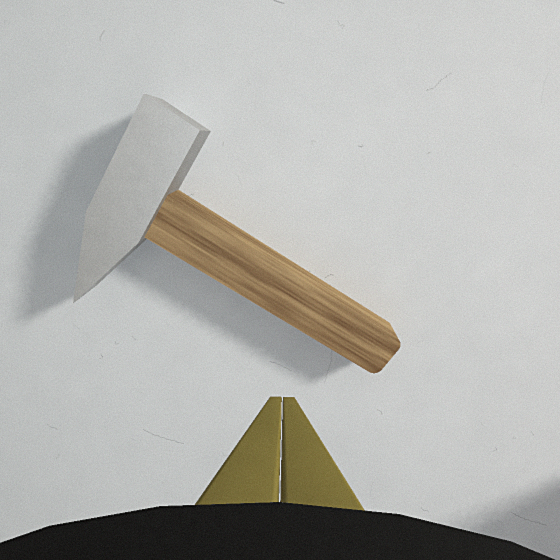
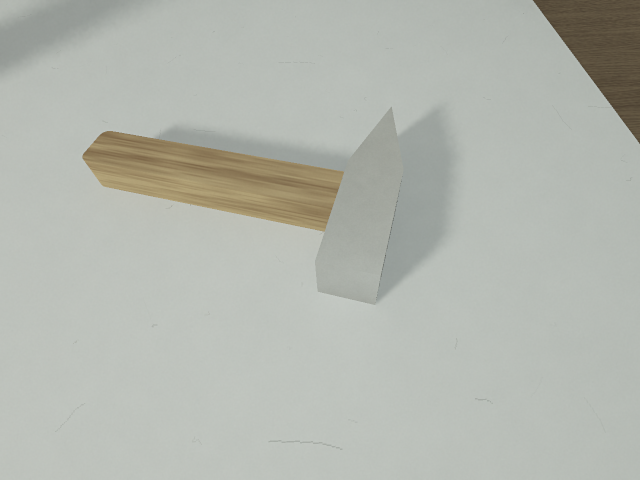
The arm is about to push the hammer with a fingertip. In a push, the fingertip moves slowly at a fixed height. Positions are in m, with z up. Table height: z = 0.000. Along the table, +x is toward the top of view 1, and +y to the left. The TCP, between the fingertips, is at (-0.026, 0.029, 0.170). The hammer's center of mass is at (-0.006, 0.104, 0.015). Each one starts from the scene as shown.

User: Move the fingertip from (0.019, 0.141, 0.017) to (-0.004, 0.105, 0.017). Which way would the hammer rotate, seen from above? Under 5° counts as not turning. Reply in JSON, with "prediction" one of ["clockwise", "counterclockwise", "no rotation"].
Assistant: {"prediction": "no rotation"}

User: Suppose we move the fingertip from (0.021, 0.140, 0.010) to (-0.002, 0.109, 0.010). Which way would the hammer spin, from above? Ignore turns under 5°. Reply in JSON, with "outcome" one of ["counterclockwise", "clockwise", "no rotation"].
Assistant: {"outcome": "no rotation"}

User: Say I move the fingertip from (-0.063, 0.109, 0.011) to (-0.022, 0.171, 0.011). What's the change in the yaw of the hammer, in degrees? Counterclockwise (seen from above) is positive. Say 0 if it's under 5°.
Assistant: -35

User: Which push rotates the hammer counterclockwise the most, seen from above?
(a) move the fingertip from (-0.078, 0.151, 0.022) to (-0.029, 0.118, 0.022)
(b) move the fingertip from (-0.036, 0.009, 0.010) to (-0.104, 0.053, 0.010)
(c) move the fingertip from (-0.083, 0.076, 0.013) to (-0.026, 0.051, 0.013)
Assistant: (c)

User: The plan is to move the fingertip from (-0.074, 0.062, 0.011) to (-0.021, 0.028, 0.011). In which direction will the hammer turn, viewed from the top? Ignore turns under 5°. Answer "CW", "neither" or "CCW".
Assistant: CCW

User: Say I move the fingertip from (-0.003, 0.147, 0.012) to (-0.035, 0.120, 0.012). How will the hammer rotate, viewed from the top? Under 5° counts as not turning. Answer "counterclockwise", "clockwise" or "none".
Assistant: counterclockwise

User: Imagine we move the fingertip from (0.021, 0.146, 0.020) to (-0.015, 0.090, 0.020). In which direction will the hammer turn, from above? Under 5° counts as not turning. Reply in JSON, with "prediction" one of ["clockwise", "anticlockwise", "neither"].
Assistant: {"prediction": "neither"}
